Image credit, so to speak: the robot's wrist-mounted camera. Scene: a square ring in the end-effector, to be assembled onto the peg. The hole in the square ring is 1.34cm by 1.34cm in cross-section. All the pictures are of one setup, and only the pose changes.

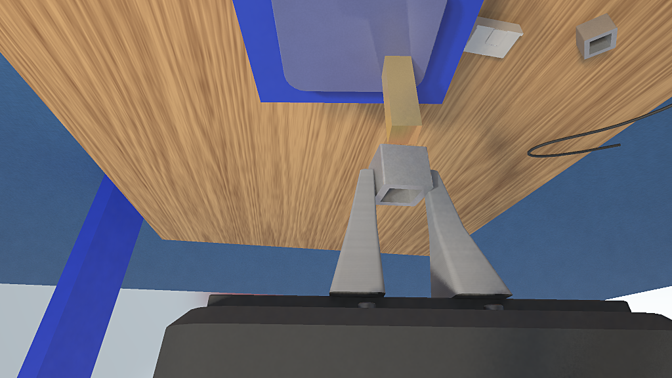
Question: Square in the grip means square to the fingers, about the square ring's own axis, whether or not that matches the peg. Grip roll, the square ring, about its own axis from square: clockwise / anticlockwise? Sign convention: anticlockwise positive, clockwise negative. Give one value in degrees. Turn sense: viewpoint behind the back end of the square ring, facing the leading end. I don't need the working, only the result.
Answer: -8.5
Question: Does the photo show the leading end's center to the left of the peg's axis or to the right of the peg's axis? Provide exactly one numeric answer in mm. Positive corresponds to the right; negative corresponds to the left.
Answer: -4.5

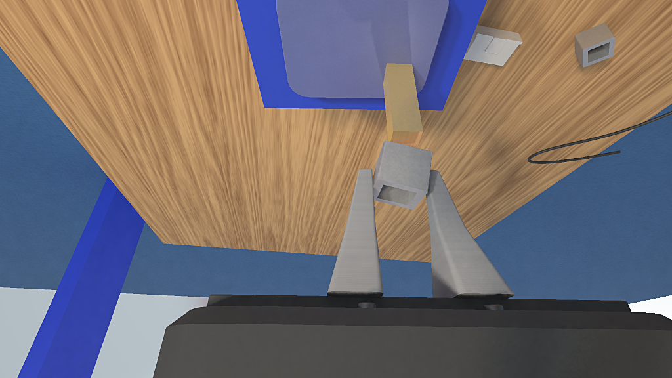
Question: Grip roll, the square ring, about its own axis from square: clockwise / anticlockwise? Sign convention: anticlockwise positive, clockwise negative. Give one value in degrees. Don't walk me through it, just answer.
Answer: -3.6
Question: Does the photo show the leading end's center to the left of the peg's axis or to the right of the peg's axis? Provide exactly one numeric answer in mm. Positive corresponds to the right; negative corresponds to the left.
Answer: -1.9

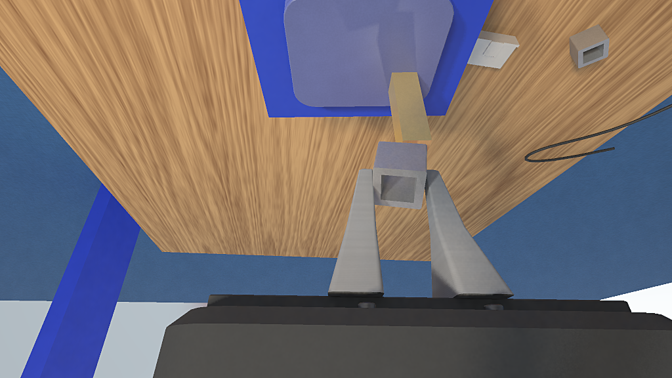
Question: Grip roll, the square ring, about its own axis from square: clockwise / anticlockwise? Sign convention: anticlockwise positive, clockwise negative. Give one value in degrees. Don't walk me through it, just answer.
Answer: 4.5
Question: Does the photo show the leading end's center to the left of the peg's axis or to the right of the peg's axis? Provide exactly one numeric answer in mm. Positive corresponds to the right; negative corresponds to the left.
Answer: -6.5

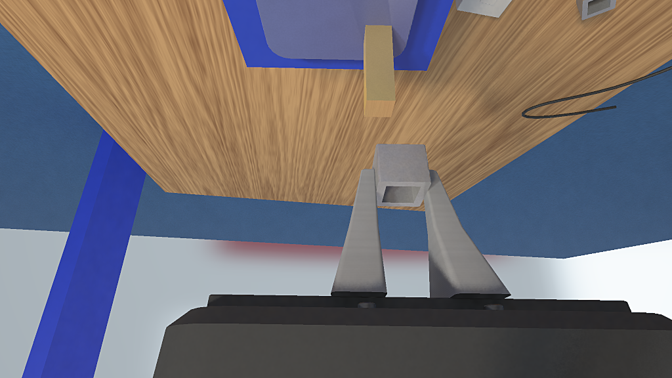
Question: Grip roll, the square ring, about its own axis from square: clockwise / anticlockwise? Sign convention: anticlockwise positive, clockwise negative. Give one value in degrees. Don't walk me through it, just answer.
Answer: 0.0
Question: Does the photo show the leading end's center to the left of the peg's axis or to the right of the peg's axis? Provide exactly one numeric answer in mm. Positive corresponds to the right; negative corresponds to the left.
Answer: 6.9

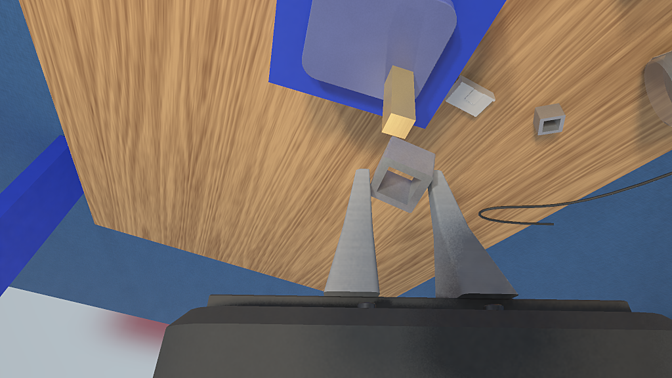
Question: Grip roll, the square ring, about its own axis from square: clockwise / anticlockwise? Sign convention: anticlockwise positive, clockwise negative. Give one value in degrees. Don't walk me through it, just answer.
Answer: -16.4
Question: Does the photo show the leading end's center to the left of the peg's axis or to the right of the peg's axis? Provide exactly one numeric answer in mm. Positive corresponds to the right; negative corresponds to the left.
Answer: 2.7
